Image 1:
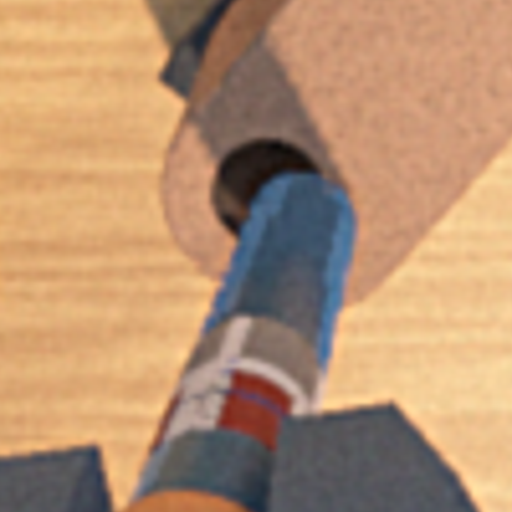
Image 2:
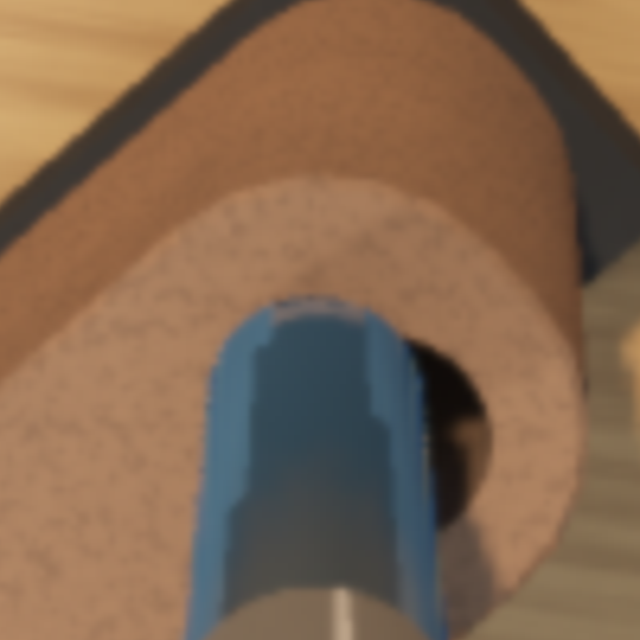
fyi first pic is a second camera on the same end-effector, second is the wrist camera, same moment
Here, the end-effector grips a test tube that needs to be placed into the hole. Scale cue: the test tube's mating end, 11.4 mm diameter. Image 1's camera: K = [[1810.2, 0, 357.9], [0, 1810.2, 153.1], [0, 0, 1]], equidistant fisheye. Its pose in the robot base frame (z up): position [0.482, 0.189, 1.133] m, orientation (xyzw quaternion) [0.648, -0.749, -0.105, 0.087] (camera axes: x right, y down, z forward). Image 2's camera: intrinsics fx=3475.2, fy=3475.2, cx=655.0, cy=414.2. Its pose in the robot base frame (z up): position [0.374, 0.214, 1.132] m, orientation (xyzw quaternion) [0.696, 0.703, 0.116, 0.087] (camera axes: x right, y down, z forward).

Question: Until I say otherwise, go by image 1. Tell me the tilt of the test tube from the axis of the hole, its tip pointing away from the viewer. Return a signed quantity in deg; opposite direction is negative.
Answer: 0.4
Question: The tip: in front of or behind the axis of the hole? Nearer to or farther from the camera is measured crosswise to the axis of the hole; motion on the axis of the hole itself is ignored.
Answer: Behind
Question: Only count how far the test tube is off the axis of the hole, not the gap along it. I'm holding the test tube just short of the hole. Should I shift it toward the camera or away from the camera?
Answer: I should shift it toward the camera.
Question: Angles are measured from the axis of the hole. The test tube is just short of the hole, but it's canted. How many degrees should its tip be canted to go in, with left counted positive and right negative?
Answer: +3.5°
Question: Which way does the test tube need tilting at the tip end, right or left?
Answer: Left
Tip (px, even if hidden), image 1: (303, 224)
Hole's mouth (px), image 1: (268, 194)
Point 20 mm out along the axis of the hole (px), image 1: (256, 256)
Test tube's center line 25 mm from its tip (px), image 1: (278, 304)
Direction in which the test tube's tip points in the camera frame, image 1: [0.06, -0.25, 0.96]
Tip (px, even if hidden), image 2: (314, 394)
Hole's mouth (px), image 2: (379, 441)
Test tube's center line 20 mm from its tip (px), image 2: (315, 520)
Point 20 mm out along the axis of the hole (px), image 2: (364, 562)
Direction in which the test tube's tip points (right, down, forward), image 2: [-0.09, -0.31, 0.95]
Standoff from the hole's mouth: 1.8 mm
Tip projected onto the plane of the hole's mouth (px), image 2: (316, 384)
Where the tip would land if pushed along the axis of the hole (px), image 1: (304, 218)
